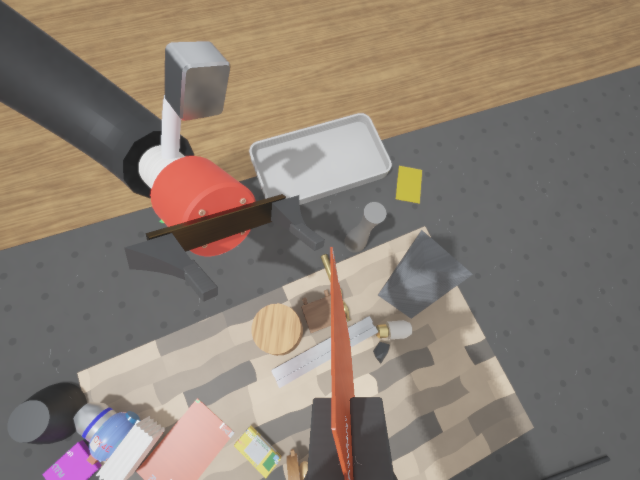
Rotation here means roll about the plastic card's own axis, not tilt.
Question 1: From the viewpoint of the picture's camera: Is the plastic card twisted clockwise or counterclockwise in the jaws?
Counterclockwise
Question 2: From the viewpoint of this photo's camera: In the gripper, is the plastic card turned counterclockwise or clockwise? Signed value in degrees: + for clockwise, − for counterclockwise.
-7
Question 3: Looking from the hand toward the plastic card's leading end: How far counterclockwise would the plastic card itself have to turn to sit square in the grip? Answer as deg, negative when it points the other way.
-7
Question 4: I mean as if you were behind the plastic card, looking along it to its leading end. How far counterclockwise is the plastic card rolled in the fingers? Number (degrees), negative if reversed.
7
